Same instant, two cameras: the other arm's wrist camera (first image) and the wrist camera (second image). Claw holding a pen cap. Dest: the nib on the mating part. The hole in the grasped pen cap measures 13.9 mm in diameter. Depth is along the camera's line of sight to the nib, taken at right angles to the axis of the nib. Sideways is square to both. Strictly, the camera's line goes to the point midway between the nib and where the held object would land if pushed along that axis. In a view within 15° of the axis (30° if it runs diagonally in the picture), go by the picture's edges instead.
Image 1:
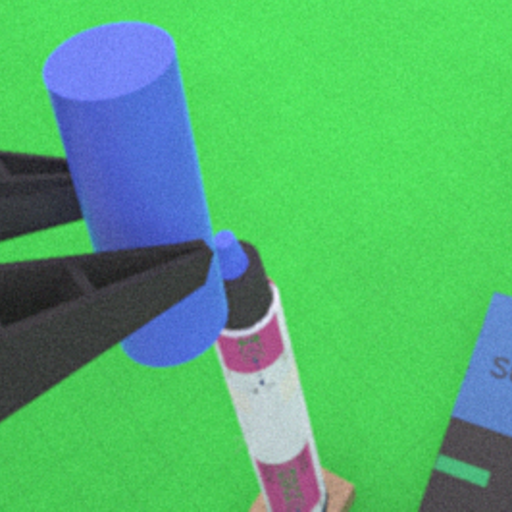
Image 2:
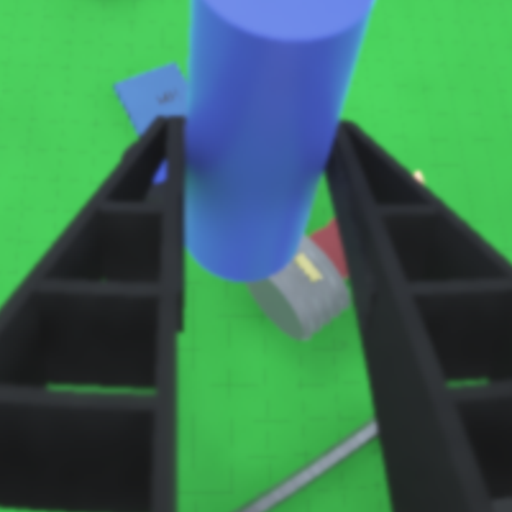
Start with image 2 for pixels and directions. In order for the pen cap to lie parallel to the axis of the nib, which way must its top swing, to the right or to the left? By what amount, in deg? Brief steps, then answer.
Lower end at (242, 228)
30 mm back along its center line: (261, 114)
If it were straight, that would be at (282, 134)
The difference has a component of 24.3 px to the left
At about 8.42 px/mm, that's 24.3 / 8.42 = 2.9 mm
Its top leans asin(2.9 / 30) = 6° that way, so its lower end points to the right
Answer: right, 6°
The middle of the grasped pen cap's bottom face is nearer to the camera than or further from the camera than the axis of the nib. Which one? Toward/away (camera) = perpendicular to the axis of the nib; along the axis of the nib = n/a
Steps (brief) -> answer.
Image 2: lower end at (242, 228), nib at (155, 145)
Image 1: lower end at (173, 321), nib at (223, 239)
Let g be the gap along the axis, d the offset away from image 2's camera, and s the offset to the right in image 2
s ≈ 16.6 mm
In image 2 it looks -10.6 mm out along the axis: 0.46 g + 0.88 d - 0.12 s = -10.6
In image 1 it looks -9.8 mm out along the axis: 0.63 g + 0.1 d - 0.77 s = -9.8
Solving: g = 6.9 mm, d = -13.4 mm
Answer: nearer
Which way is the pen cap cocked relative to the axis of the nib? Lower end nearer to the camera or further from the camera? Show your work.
If it were straight, the pen cap would be seen about 24° from end-on
It's seen about 27° from end-on
Its top leans 27 - 24 = 3° further from the camera, so its lower end points nearer to the camera
Answer: nearer
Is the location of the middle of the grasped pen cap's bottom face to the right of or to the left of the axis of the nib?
right
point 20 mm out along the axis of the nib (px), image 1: (203, 168)
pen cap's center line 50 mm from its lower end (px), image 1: (115, 83)
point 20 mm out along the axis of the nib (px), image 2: (164, 81)
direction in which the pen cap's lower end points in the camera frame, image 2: [-0.07, 0.64, 0.77]
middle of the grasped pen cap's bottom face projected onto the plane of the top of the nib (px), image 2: (235, 244)
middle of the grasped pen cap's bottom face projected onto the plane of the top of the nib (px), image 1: (182, 344)
